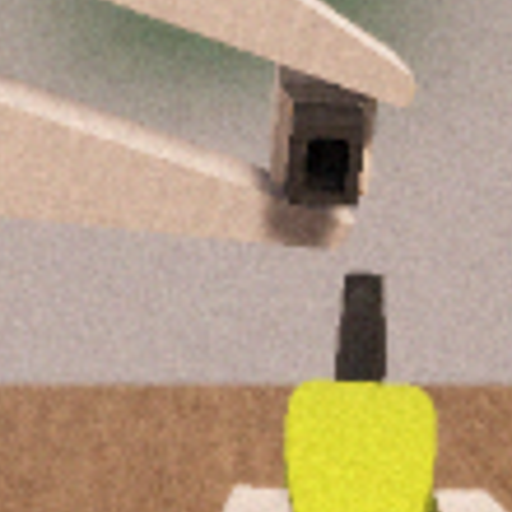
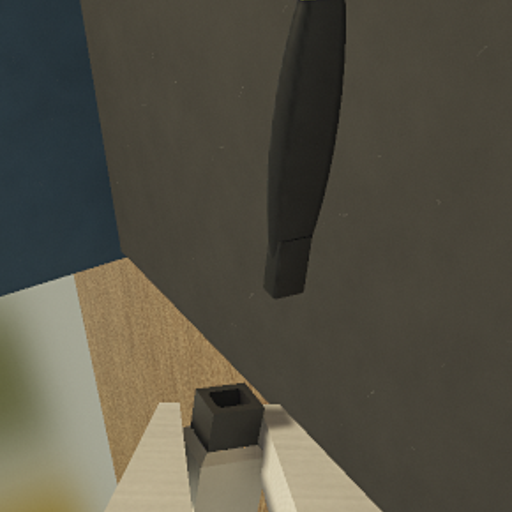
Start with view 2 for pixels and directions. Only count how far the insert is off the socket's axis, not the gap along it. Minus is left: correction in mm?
-4.7 mm
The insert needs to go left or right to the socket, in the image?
Left
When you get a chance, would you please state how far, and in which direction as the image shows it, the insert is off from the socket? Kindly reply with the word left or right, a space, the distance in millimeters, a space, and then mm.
right 4.7 mm
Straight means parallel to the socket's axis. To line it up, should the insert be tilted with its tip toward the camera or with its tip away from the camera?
Tilt it 7° with its tip toward the camera.
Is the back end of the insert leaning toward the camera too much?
Yes
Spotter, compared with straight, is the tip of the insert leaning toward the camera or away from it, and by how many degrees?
Away from the camera, 7°
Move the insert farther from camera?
No
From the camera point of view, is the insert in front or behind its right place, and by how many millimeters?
Behind, 6.8 mm
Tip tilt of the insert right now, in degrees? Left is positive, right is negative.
-3°
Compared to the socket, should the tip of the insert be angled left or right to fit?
Left.
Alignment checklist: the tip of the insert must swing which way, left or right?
left
